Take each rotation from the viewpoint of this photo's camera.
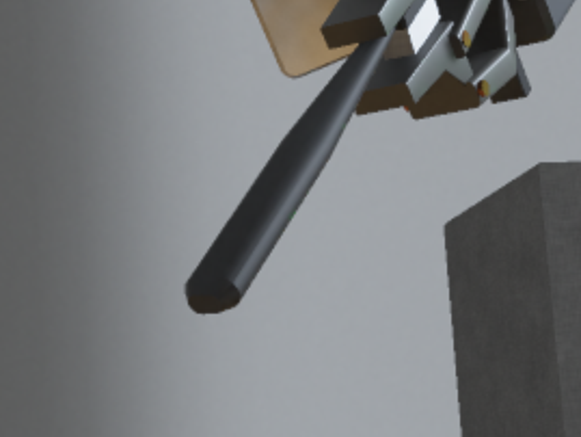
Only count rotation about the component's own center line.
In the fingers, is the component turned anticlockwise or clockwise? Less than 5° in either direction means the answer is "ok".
Clockwise
